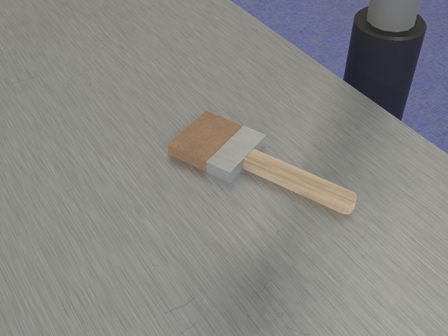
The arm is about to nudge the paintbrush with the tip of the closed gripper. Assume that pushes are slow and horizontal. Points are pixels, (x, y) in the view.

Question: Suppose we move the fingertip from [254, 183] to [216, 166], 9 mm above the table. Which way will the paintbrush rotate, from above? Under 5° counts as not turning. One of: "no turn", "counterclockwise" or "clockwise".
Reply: clockwise
